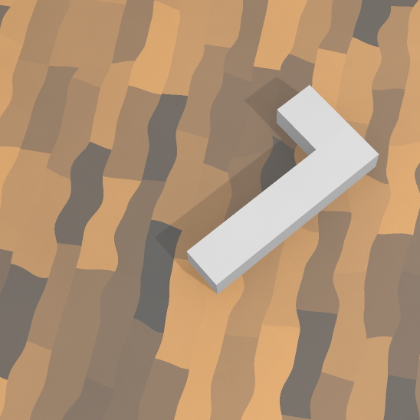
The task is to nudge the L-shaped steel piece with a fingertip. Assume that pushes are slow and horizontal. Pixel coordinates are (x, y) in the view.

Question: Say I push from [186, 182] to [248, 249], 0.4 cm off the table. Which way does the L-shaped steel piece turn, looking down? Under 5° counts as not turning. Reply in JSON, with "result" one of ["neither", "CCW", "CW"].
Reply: {"result": "CCW"}
